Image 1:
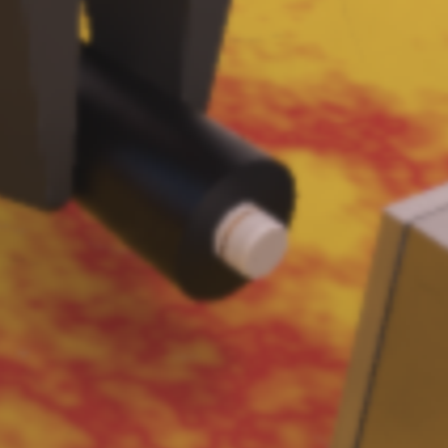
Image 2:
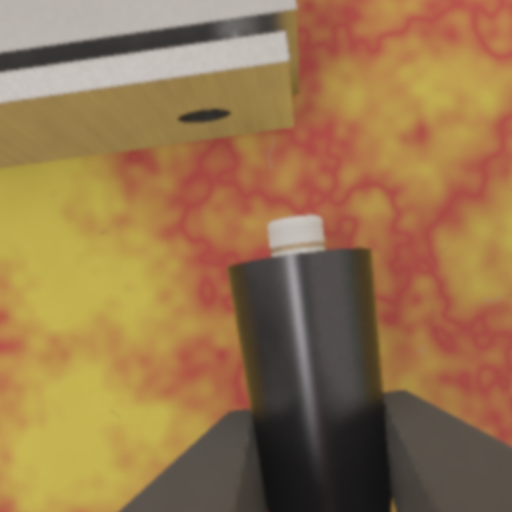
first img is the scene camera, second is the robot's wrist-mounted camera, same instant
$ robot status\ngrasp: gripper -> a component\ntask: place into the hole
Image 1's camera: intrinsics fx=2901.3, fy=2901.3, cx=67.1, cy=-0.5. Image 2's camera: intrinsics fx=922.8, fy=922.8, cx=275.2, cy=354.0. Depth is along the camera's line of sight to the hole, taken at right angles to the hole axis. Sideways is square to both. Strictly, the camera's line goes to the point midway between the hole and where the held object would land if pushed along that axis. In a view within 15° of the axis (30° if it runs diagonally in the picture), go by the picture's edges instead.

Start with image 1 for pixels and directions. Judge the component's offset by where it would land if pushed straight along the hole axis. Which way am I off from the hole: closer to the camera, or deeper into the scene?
Closer to the camera.

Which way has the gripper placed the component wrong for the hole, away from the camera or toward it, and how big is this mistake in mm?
Toward the camera, 10.5 mm.

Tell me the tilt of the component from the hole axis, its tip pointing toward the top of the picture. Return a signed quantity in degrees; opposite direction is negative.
-1

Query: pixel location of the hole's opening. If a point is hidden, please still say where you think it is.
[421, 329]

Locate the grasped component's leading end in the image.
[266, 252]

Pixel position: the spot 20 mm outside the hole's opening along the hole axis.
[296, 242]

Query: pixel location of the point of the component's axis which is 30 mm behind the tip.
[94, 128]

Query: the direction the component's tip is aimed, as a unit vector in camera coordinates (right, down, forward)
[0.64, 0.44, -0.63]

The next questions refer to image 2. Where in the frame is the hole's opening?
[204, 116]

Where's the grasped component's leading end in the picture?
[294, 220]

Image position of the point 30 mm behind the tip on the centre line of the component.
[322, 451]

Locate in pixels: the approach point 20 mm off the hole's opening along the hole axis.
[224, 265]

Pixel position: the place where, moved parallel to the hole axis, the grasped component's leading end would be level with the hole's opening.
[277, 97]

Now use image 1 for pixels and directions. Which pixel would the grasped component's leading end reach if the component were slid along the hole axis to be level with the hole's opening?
[367, 323]

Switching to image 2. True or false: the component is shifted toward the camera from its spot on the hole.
True

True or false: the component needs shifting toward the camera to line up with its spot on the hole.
False
